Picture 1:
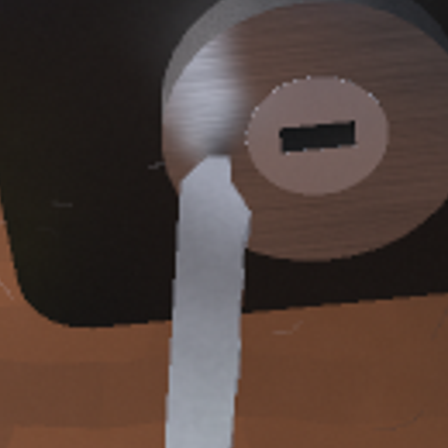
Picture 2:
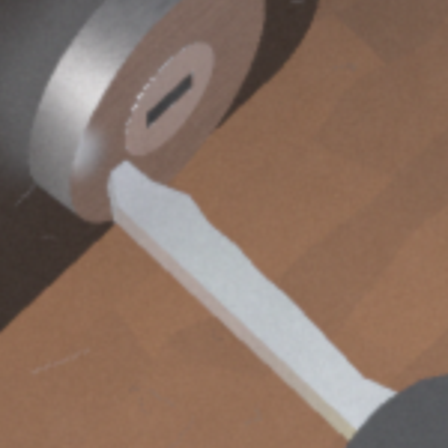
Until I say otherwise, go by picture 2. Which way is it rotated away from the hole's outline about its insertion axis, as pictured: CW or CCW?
CW

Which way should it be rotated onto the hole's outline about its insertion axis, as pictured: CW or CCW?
CCW

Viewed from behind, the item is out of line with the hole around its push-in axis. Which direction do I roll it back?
Counterclockwise

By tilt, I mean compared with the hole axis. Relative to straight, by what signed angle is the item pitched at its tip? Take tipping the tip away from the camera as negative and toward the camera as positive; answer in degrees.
+4.0°

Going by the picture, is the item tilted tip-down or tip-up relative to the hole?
tip-up

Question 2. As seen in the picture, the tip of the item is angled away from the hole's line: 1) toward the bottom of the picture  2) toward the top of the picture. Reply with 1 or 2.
2

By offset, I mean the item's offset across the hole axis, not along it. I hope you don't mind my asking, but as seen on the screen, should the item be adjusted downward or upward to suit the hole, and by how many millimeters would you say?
Upward, 8.2 mm

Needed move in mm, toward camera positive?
-3.2 mm

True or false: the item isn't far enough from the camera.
True
